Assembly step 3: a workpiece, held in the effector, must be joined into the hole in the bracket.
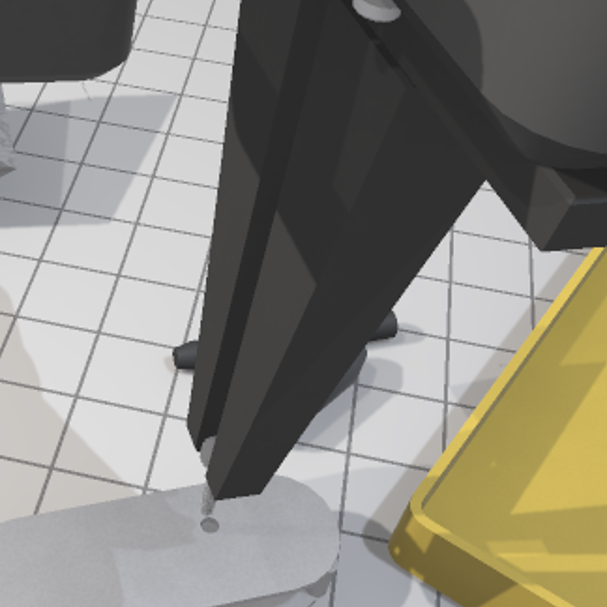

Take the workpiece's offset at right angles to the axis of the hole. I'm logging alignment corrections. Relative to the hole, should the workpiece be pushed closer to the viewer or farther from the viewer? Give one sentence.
It should be pushed farther from the viewer.

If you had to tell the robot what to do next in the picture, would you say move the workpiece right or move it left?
I'd say move it right.
